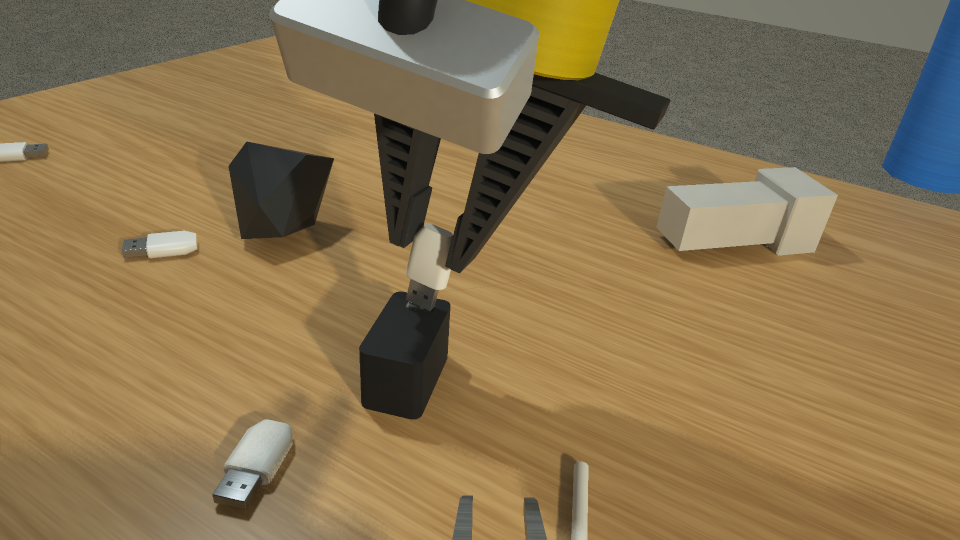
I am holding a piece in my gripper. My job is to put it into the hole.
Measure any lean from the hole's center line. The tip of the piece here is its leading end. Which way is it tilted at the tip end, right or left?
left

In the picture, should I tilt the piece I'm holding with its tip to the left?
No

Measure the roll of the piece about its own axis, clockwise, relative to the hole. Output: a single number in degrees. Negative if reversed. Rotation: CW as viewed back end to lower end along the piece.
9

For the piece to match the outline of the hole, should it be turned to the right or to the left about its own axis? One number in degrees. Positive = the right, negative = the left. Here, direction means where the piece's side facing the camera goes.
9

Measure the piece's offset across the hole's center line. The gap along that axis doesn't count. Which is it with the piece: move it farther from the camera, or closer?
Move it farther from the camera, 1.3 mm.

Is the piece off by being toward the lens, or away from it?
Toward the lens, 1.3 mm.
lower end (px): (419, 303)
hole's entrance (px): (420, 306)
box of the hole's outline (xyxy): [405, 300, 436, 312]
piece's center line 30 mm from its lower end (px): (435, 243)
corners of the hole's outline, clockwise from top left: (409, 300), (436, 306), (433, 312), (405, 307)
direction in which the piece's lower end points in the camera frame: [-0.25, 0.83, 0.49]
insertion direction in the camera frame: [-0.07, 0.84, 0.54]
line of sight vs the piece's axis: 56°
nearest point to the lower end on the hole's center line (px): (421, 301)
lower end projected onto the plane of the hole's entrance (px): (419, 308)
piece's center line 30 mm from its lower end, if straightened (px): (421, 243)
